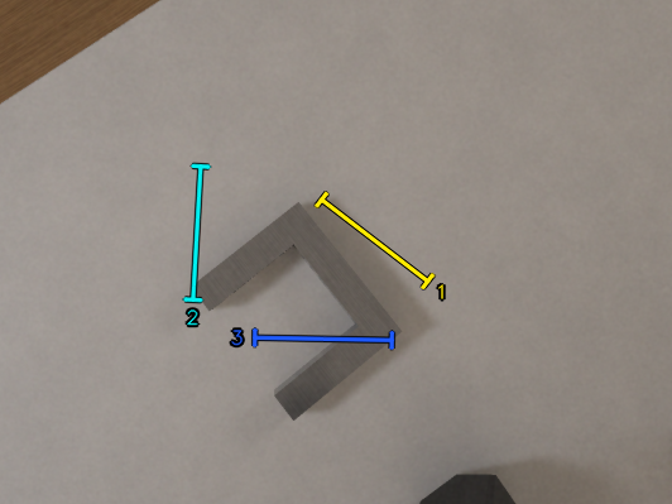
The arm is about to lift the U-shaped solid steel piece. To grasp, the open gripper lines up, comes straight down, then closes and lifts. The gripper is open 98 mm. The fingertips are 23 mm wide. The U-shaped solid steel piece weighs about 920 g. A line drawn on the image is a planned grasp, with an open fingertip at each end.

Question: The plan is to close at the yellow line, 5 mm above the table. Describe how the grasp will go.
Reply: The fingers miss it, and close on air.
